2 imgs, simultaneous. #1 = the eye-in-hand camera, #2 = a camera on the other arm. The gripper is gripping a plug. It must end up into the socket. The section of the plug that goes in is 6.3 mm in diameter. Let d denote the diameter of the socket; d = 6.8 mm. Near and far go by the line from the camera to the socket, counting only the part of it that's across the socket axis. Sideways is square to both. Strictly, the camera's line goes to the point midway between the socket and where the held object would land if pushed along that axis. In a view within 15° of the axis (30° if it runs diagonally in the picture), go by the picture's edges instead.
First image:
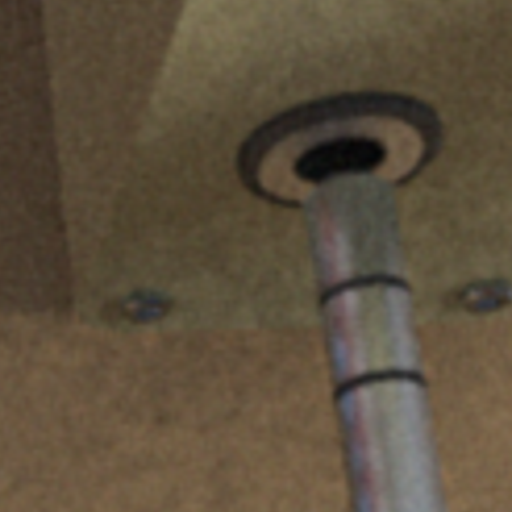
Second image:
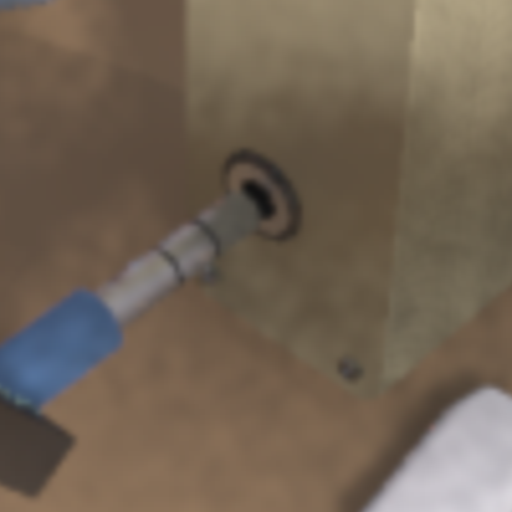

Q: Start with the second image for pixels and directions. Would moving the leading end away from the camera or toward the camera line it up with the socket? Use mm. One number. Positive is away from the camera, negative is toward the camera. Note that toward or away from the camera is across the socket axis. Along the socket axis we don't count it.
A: +0.1
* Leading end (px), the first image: (345, 186)
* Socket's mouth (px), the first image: (340, 160)
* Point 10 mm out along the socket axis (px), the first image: (358, 280)
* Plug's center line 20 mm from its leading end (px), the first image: (385, 433)
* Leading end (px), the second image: (247, 206)
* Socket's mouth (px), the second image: (258, 198)
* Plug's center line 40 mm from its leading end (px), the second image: (42, 359)
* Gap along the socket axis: 2.3 mm
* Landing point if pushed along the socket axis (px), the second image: (258, 198)
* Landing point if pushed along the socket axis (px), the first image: (341, 159)
